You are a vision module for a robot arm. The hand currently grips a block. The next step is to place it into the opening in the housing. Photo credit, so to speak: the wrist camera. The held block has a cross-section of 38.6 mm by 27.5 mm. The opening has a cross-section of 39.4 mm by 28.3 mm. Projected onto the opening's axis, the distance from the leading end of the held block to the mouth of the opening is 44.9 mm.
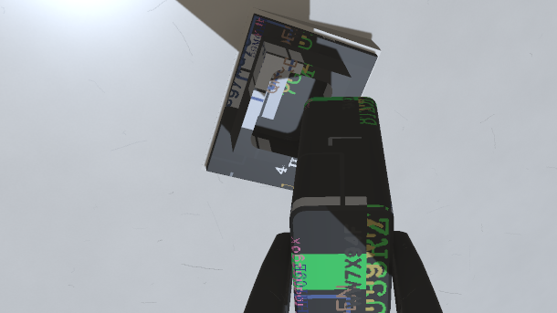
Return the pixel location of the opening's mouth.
(291, 116)
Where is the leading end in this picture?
(340, 144)
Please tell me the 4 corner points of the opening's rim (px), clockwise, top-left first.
(274, 66), (335, 85), (305, 160), (247, 146)
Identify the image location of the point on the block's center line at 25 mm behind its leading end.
(341, 172)
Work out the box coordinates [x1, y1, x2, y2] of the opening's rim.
[247, 66, 335, 160]
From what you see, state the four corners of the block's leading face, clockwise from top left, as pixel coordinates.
(306, 98), (374, 98), (372, 185), (309, 186)
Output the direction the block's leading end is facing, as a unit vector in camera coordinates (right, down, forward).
[-0.01, -0.53, 0.85]
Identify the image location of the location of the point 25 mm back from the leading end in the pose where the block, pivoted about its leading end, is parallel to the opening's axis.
(354, 178)
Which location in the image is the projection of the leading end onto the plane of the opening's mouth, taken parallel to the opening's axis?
(320, 94)
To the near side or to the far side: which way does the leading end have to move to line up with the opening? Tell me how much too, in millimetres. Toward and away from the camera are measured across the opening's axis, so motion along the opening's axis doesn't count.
5.0 mm to the far side
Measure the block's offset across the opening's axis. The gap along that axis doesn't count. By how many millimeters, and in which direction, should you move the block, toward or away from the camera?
5.0 mm away from the camera
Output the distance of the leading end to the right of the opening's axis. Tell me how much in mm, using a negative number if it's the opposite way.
15.7
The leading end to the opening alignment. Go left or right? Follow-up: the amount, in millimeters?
15.7 mm left
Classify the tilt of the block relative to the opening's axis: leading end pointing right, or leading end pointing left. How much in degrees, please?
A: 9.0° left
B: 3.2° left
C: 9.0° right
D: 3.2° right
C
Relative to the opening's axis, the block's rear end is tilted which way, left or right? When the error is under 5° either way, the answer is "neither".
Left
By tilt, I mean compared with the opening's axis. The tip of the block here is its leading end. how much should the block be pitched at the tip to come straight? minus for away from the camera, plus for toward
+9.2°
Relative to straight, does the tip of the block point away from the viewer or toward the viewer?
away
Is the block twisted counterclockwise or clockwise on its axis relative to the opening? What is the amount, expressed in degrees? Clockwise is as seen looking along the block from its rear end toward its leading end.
22.0° counterclockwise
